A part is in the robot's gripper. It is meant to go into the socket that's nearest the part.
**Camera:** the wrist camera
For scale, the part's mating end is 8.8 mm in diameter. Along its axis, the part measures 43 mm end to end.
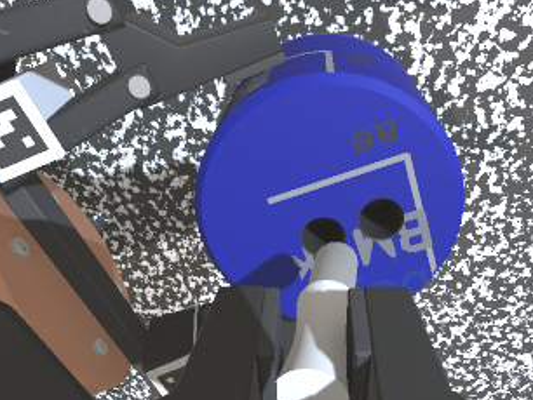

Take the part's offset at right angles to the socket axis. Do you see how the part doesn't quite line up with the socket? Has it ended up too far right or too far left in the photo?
It's ended up too far right.
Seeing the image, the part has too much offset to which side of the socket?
The right
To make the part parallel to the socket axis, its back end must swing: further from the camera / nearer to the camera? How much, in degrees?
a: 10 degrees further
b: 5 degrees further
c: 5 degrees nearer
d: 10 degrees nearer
b
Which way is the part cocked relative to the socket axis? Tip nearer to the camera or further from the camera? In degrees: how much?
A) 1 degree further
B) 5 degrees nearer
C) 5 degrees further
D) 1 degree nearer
C
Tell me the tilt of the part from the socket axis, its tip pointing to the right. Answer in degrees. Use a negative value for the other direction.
7
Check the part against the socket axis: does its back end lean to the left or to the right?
left
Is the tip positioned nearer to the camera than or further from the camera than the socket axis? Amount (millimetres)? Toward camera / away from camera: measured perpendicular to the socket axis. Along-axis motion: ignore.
nearer, 4.1 mm
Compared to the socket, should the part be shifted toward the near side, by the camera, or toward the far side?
Toward the far side, 4.1 mm.
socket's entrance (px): [323, 238]
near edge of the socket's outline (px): [322, 218]
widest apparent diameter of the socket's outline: 42 px
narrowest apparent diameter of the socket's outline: 37 px
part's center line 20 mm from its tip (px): [326, 312]
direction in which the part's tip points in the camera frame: [0.11, -0.55, 0.83]
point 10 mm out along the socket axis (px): [323, 259]
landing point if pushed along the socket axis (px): [334, 221]
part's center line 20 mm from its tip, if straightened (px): [340, 320]
